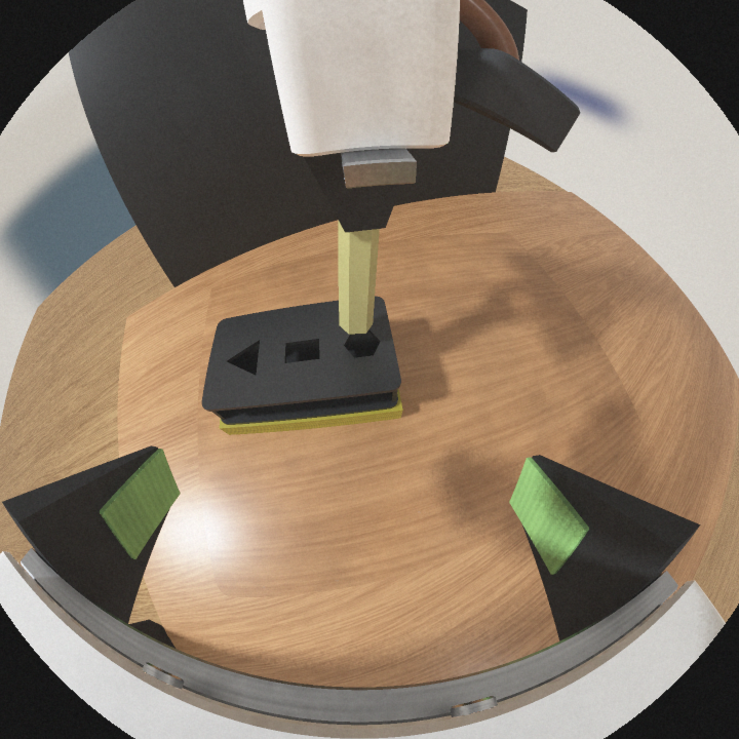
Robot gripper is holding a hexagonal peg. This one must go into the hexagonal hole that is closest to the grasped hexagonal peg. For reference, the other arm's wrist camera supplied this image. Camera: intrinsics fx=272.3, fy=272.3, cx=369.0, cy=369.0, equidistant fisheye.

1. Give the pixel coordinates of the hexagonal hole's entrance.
(362, 343)

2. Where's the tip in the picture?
(356, 324)

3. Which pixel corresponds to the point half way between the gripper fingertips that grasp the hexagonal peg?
(361, 214)

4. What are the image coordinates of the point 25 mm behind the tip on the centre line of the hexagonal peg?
(356, 289)

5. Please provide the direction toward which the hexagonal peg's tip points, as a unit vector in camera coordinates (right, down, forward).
[-0.05, 0.69, 0.72]

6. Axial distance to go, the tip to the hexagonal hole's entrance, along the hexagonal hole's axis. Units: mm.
14 mm

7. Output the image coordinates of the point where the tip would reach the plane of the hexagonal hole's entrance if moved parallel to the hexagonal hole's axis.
(357, 338)

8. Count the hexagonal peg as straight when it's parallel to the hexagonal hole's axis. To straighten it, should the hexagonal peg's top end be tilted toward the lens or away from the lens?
Toward the lens, 14 degrees.

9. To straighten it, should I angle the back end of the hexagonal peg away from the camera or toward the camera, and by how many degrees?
Toward the camera, 14 degrees

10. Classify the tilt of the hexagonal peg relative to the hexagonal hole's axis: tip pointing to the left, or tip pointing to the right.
left

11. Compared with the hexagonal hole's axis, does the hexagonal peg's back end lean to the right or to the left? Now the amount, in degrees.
5° right

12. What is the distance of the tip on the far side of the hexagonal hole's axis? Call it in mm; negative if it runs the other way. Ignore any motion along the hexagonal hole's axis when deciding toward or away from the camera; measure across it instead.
5

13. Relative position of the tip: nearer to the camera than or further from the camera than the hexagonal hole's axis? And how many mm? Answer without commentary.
5 mm further

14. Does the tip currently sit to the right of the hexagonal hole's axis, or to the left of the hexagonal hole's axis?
left

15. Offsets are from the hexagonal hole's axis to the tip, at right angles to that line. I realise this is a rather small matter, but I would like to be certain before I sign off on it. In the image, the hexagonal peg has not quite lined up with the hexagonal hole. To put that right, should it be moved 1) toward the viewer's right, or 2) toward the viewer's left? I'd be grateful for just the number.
1
